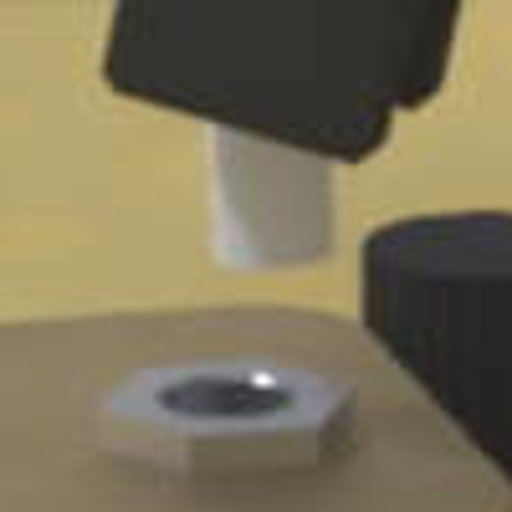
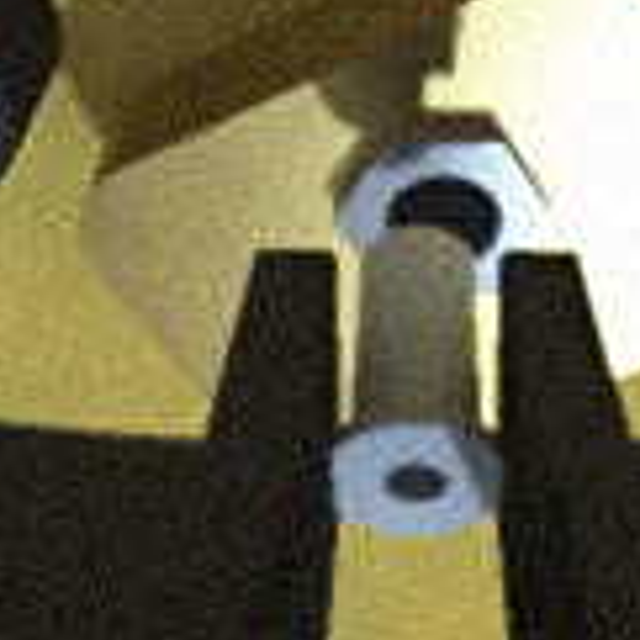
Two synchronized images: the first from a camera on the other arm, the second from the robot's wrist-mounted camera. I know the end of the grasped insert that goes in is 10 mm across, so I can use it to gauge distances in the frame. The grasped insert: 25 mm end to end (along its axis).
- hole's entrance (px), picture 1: [227, 396]
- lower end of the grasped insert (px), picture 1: [275, 253]
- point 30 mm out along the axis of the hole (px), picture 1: [226, 27]
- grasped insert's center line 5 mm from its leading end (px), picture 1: [272, 192]
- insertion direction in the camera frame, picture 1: [0.00, 1.00, 0.05]
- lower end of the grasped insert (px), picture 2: [417, 268]
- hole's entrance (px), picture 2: [443, 223]
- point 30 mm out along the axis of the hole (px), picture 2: [449, 447]
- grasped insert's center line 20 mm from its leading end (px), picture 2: [415, 438]
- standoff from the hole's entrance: 11.2 mm
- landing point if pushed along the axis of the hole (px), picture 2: [417, 195]
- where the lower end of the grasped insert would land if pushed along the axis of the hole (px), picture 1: [275, 390]
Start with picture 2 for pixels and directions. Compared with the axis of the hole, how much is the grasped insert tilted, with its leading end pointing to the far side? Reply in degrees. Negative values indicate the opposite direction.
-2.8
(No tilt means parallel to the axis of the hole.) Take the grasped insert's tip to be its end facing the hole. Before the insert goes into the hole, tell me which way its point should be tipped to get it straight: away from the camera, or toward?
Away
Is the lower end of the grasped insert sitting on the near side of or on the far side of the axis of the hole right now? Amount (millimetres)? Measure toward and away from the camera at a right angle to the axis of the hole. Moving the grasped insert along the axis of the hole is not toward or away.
near side, 3.3 mm
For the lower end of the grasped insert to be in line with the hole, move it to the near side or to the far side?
far side
